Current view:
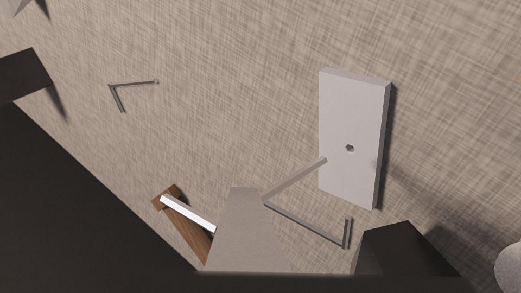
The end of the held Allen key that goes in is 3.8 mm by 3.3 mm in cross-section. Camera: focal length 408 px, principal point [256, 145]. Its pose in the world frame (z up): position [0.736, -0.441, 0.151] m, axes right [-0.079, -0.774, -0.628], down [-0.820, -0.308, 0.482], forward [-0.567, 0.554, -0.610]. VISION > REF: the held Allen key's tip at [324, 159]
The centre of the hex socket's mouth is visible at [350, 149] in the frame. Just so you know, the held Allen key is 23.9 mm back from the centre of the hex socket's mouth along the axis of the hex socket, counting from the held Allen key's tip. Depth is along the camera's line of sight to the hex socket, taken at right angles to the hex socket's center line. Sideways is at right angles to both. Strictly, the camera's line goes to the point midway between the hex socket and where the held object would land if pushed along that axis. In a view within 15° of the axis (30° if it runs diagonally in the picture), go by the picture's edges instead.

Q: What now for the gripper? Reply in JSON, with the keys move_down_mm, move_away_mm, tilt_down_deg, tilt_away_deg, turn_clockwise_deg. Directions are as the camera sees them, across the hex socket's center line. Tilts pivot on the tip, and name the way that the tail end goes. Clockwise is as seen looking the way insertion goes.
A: {"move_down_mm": 4.7, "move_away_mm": 7.5, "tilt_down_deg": 7, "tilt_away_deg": 11, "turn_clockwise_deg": 0}
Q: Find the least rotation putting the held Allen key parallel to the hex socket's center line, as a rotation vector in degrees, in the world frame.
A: [0, -13, 0]
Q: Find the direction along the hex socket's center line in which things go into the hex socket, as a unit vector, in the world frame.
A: [0.00, 0.00, -1.00]
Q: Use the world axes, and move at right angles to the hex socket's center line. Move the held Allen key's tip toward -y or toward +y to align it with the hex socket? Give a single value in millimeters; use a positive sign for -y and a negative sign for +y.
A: -0.2
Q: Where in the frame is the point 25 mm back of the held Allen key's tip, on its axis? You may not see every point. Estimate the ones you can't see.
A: [290, 180]
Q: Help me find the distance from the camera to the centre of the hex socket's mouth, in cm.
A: 19.9 cm
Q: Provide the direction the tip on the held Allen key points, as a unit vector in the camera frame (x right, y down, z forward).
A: [0.63, -0.29, 0.72]
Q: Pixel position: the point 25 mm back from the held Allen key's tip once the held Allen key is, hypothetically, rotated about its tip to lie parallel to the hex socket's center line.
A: [290, 192]
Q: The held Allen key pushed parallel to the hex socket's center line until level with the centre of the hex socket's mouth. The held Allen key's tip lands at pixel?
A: [351, 133]
